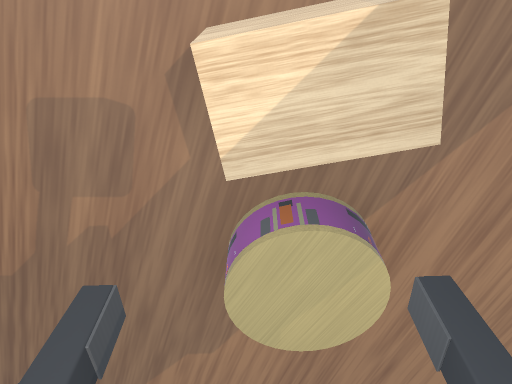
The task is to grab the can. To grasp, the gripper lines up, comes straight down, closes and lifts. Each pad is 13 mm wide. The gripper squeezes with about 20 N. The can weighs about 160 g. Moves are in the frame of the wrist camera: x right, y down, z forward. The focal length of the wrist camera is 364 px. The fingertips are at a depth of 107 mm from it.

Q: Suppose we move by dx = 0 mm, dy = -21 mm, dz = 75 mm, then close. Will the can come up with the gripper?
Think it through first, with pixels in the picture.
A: Open fingertips: (176, 214) and (346, 209)
Their height above the table: 17 mm
Way in: a finger hits the can at (354, 241).
Answer: No.
